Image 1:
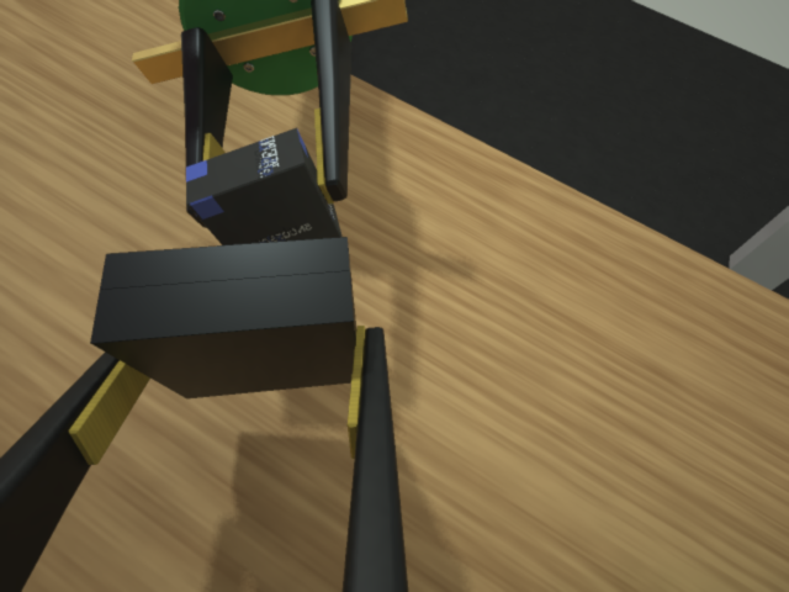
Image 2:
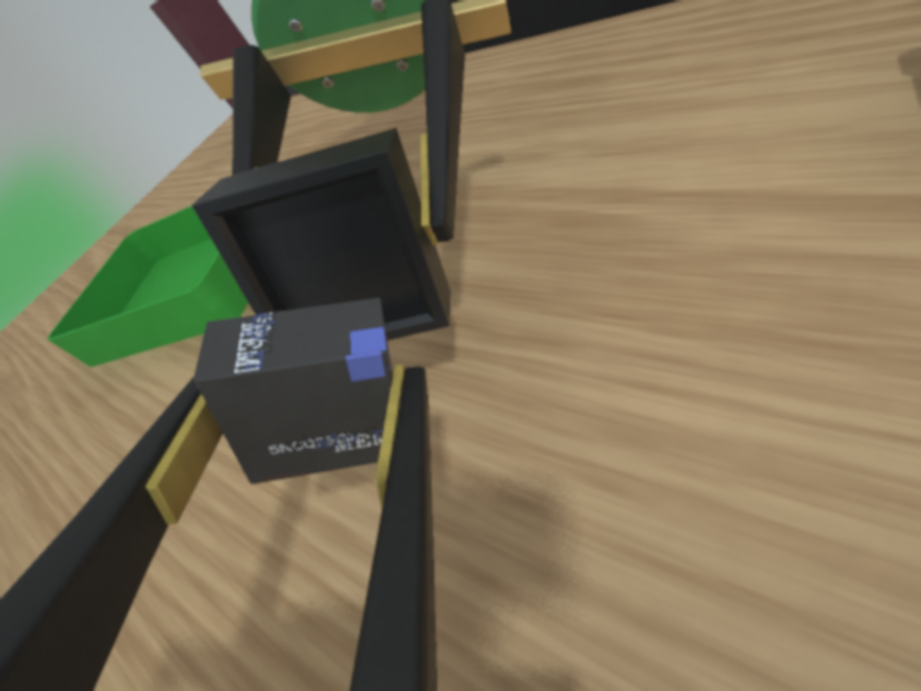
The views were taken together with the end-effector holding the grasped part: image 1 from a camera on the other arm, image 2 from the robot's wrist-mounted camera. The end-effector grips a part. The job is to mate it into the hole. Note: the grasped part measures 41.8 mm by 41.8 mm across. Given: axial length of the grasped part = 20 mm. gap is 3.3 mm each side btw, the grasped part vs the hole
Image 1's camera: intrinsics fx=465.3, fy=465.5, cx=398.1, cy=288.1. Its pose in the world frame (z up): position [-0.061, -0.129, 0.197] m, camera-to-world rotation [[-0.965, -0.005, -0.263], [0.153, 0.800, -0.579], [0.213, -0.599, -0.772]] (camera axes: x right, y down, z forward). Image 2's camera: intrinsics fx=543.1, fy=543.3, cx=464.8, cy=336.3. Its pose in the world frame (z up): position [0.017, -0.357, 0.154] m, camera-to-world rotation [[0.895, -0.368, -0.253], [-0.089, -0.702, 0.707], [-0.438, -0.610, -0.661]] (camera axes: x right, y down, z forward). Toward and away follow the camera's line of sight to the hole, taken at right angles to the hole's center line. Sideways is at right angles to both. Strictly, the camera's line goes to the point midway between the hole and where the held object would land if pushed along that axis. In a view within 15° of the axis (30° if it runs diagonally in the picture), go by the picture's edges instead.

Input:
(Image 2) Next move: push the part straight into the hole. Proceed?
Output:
No. Swing the part's rear end 13 degrees left and 2 degrees toward the camera, pivoting on its leading end. Roll it 13 degrees counterclockwise, as seen from its rear end. Shift the part 5.9 mm left and 10.5 mm toward the camera. Then push it straight in.
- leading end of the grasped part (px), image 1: x=272, y=224
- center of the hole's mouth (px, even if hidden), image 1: x=256, y=293
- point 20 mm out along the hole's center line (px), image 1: x=257, y=238
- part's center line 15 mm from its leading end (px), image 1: x=268, y=196
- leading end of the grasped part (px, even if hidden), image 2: x=313, y=366
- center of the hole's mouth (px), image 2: x=329, y=270
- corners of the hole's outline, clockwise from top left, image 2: x=219, y=219, x=374, y=176, x=427, y=316, x=292, y=348
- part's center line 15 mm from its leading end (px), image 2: x=312, y=408
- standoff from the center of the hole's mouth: 32.9 mm
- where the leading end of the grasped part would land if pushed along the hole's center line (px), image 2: x=336, y=304
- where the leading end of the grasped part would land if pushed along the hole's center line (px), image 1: x=272, y=306
